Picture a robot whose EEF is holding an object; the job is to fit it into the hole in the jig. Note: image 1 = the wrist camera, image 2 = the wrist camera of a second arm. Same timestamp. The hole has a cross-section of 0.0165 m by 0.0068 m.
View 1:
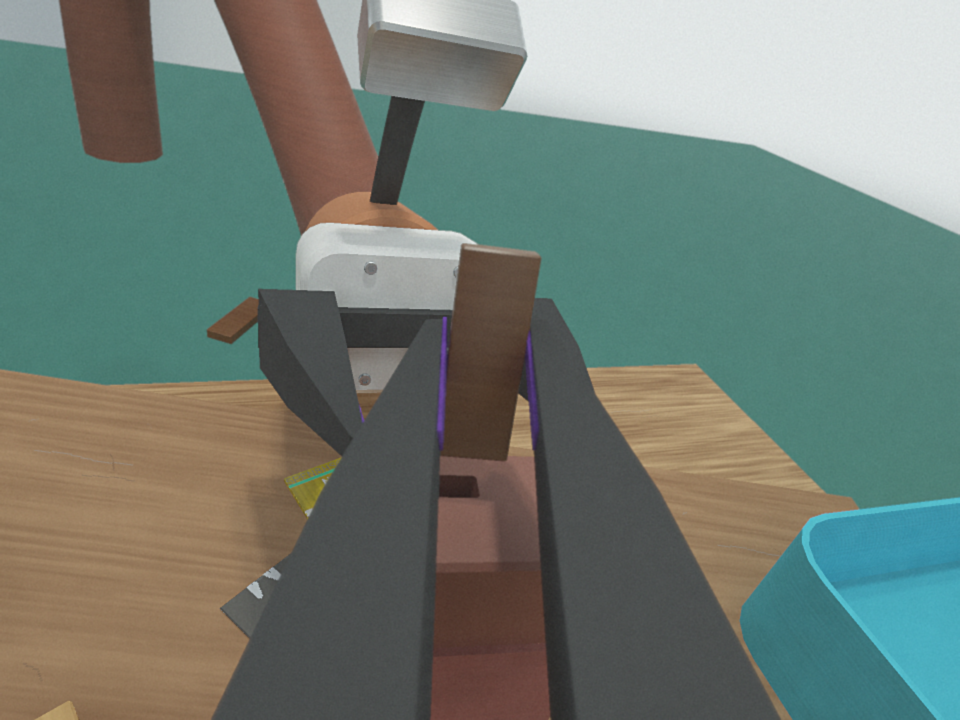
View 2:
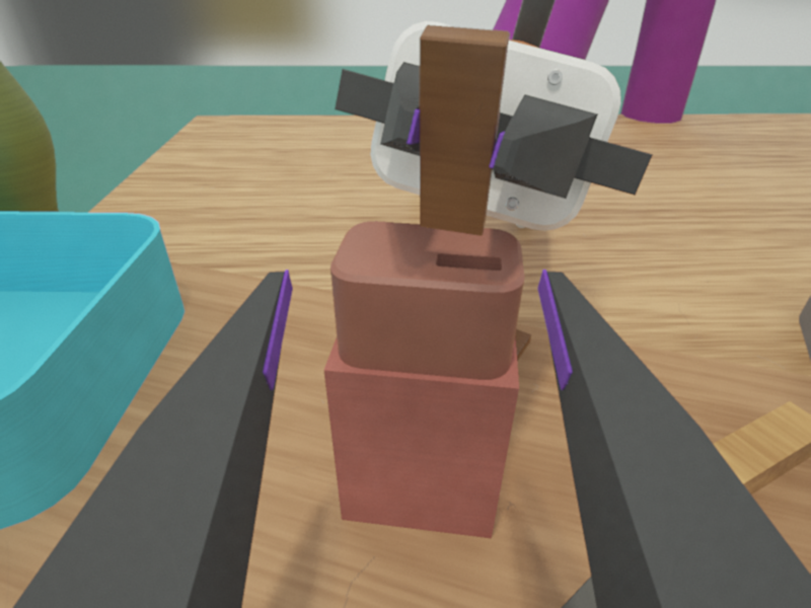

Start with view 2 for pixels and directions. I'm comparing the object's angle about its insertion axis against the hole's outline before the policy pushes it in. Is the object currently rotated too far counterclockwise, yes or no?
No.
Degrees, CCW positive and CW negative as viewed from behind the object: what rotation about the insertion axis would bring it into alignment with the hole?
7°
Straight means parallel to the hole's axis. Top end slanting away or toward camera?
toward
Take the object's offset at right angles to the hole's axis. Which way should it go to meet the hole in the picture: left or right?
Right
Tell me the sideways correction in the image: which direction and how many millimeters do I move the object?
Right, 4.7 mm
